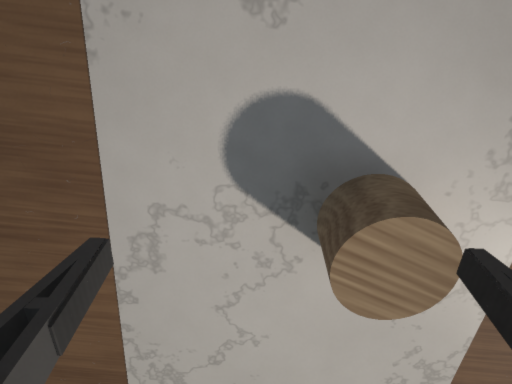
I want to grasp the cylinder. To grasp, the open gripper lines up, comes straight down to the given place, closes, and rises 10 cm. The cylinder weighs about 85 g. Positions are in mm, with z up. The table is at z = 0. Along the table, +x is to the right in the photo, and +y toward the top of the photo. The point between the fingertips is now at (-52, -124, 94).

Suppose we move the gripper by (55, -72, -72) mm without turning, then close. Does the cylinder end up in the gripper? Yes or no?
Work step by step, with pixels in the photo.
Open fingertips: (276, 277) and (462, 282)
Their height above the table: 21 mm
Way in: clear.
The fingers overlap it by 25 mm from their tips.
They meet a corner or a slope.
That's too steep for friction to hold.
Answer: No
